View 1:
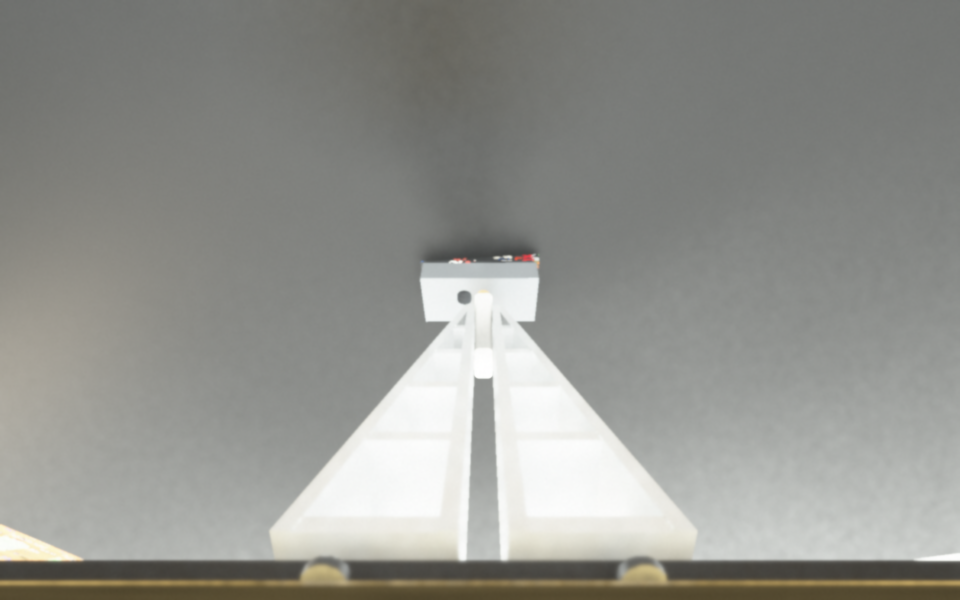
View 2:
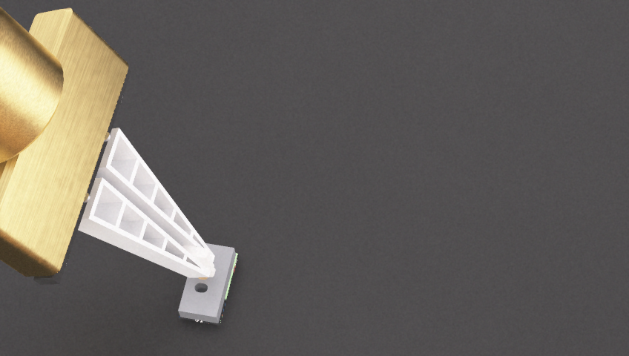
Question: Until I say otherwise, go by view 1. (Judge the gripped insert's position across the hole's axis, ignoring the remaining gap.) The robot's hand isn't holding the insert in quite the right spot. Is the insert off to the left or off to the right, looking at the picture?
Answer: It's off to the right.

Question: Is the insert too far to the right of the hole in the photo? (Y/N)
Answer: Y

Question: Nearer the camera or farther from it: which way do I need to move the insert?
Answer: Farther from it.

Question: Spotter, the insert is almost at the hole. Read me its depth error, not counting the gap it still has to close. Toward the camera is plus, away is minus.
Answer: +1.1 mm
